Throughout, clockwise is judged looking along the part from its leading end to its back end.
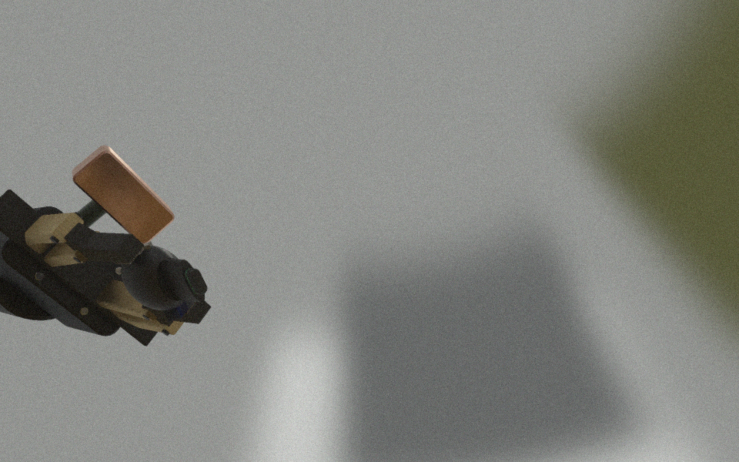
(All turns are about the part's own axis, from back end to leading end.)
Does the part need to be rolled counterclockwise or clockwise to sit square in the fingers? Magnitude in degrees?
20 degrees counterclockwise
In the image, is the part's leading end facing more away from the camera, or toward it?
toward
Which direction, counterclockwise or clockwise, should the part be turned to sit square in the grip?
counterclockwise
